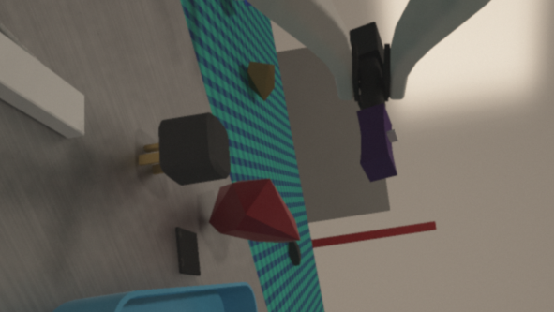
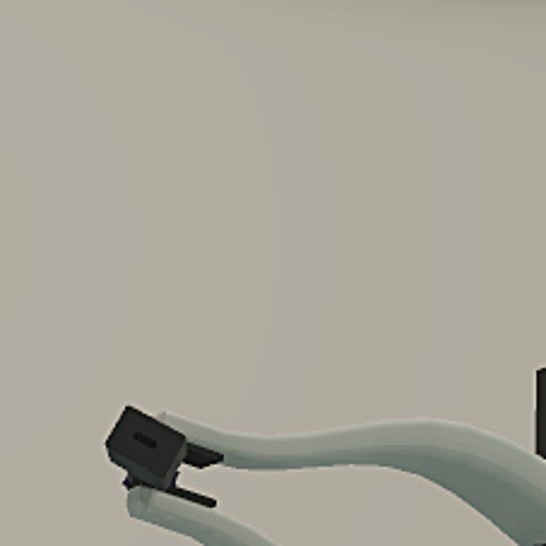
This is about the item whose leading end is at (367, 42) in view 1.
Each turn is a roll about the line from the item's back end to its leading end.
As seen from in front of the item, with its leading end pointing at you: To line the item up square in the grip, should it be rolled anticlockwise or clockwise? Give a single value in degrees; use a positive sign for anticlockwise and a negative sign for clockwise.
18

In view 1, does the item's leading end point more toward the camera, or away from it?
Away
